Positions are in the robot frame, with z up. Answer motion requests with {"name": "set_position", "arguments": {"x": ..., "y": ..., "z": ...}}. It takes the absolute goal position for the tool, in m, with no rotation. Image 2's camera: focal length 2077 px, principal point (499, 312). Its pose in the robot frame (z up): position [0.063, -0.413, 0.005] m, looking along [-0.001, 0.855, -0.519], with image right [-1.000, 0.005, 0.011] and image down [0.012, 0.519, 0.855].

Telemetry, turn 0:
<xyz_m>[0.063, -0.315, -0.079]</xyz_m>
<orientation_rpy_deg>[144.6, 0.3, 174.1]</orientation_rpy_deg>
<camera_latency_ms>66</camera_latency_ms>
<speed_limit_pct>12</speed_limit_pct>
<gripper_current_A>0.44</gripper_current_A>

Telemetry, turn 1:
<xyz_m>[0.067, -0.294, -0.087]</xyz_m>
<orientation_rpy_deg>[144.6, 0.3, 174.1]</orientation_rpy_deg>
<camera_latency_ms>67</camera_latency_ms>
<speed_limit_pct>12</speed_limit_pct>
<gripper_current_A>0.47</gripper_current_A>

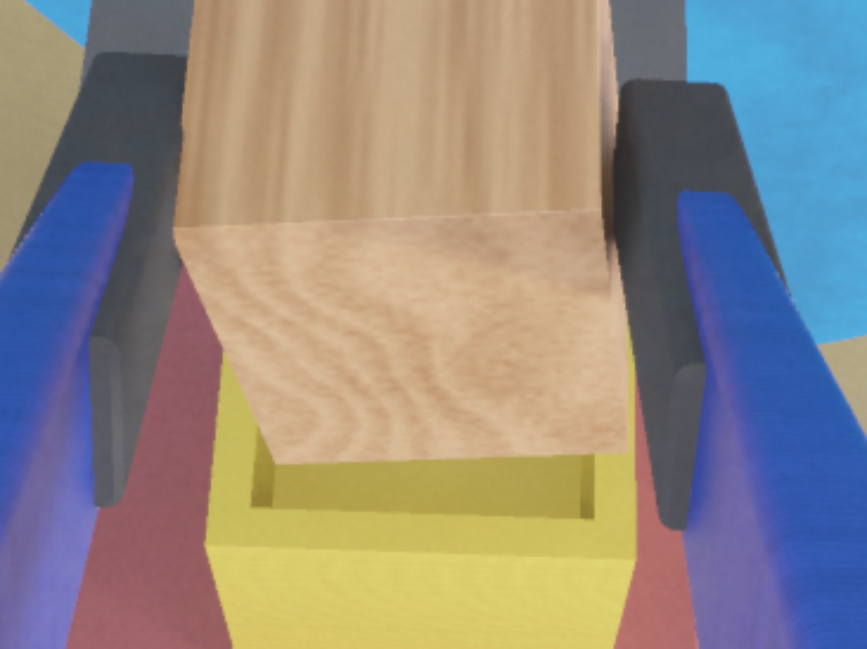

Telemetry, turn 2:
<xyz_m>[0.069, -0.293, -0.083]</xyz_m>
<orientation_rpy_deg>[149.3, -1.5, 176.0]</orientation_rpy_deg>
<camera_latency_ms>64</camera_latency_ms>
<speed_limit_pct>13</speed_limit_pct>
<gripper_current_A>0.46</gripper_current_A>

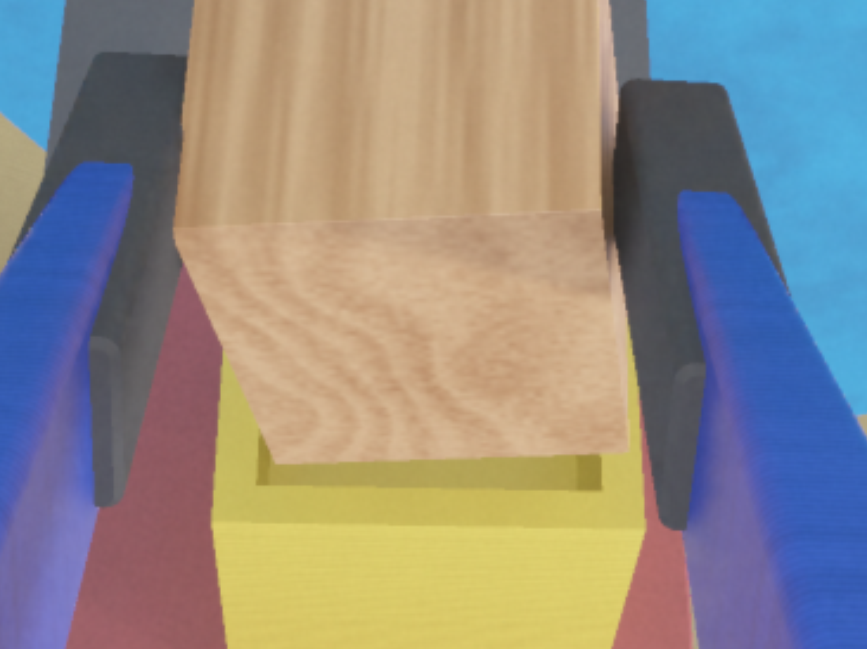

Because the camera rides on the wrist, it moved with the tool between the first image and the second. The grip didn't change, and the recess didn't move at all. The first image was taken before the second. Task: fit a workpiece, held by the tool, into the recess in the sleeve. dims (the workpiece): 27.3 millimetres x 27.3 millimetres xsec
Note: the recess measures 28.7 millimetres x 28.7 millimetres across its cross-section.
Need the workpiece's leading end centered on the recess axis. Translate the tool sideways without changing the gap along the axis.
{"name": "set_position", "arguments": {"x": 0.071, "y": -0.293, "z": -0.087}}

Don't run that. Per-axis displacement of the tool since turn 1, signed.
[0.002, 0.001, 0.004]
